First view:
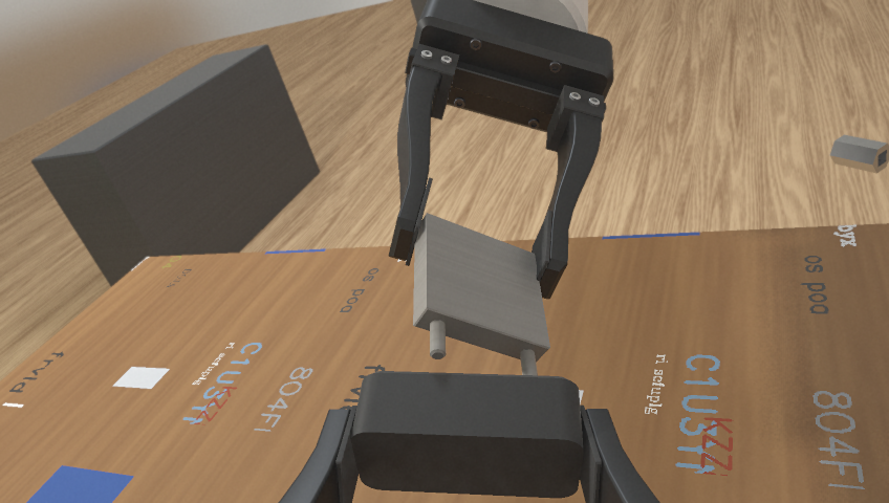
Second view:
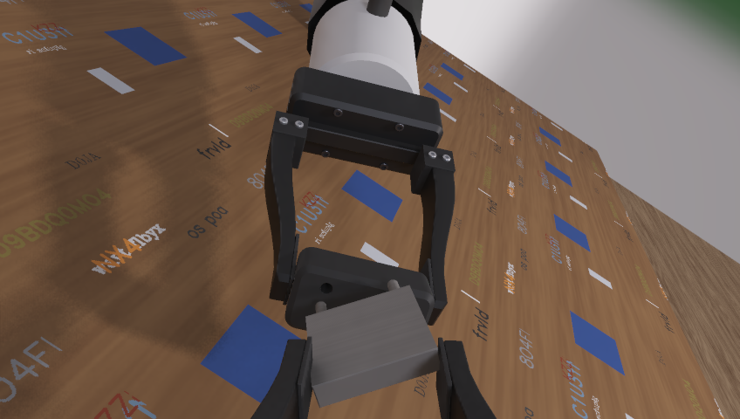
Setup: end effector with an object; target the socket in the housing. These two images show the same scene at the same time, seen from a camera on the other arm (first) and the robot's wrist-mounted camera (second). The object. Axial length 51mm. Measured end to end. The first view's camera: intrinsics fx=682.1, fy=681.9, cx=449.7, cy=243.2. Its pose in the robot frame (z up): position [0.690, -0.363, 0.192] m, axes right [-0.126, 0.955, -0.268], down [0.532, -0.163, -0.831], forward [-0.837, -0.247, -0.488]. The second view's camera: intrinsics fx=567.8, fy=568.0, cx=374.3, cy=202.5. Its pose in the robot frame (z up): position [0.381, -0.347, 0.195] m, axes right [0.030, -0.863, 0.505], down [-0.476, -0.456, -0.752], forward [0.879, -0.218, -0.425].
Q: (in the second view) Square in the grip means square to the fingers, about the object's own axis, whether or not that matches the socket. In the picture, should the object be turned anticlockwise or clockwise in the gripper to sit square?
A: clockwise
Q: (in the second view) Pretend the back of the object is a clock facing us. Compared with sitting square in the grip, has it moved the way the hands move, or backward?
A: It has moved backward, 14°.
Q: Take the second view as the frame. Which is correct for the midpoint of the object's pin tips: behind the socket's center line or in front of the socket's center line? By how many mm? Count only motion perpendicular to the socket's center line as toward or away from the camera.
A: 3 mm in front
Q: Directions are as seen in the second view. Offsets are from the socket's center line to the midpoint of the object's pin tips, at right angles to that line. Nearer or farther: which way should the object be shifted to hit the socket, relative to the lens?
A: Farther
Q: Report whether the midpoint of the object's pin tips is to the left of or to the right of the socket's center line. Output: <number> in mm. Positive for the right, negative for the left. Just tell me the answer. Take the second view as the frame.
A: -2
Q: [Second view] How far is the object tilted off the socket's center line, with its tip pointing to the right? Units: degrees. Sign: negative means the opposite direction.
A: -5
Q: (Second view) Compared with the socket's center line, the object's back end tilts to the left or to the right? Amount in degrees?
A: 5° right
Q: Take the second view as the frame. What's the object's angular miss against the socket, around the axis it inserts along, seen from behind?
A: 30 degrees counterclockwise
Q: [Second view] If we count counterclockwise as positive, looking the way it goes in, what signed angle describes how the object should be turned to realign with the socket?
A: -30°
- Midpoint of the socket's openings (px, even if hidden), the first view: (474, 384)
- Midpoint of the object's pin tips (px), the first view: (485, 370)
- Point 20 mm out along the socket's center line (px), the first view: (478, 326)
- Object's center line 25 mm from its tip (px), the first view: (480, 301)
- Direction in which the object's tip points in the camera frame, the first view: [0.02, 0.68, -0.73]
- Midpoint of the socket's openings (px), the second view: (362, 296)
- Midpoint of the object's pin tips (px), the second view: (356, 294)
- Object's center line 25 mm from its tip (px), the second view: (366, 330)
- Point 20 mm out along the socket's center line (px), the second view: (364, 323)
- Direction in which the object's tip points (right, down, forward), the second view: [-0.16, -0.35, 0.92]
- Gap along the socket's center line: 3 mm
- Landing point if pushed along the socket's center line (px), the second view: (356, 290)
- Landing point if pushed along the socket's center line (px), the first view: (485, 380)
